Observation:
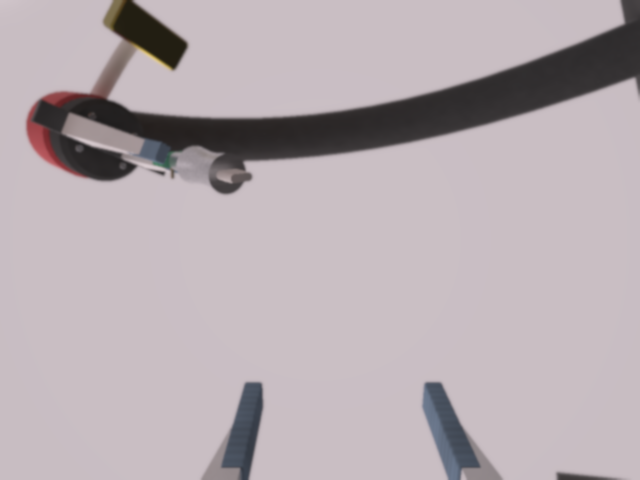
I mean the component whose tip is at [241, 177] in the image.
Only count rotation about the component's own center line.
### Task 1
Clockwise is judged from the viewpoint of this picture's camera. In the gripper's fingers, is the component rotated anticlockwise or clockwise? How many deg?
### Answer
anticlockwise, 26.8°
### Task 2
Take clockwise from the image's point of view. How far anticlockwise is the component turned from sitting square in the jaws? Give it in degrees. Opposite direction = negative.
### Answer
+26.8
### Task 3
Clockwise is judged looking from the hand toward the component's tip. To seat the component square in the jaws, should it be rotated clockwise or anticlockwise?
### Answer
anticlockwise
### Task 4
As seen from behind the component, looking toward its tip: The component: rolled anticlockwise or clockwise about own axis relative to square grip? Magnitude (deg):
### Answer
clockwise, 26.8°
